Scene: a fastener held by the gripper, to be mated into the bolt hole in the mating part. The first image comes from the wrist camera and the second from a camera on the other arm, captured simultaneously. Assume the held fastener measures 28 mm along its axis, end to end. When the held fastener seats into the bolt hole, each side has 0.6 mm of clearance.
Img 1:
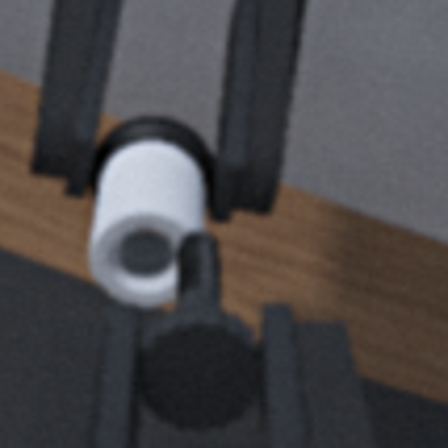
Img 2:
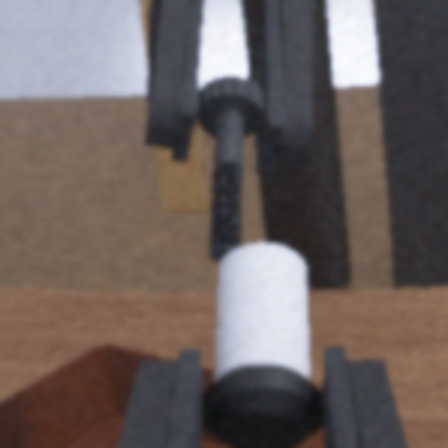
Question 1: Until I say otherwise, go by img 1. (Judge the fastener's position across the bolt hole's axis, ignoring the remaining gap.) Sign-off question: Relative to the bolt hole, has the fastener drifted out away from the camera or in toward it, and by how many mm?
In toward the camera, 1.6 mm

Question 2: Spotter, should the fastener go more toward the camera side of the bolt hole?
No

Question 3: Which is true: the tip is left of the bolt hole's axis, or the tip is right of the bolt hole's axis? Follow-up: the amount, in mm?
4.8 mm right

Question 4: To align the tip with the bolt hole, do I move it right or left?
Left

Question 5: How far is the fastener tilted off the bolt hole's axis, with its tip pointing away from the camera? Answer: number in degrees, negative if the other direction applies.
3.4

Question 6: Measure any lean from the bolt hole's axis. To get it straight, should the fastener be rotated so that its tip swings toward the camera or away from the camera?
Toward the camera

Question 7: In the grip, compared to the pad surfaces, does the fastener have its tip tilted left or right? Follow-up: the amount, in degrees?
0.3° left
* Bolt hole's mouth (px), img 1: [145, 259]
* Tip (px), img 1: [198, 247]
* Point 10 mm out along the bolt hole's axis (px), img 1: [141, 307]
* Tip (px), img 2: [224, 255]
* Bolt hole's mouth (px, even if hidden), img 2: [262, 269]
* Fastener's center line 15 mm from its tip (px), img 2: [228, 165]
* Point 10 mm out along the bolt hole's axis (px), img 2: [262, 210]
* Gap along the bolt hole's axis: 0.3 mm
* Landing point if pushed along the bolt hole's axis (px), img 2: [224, 257]
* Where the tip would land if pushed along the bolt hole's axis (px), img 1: [198, 246]
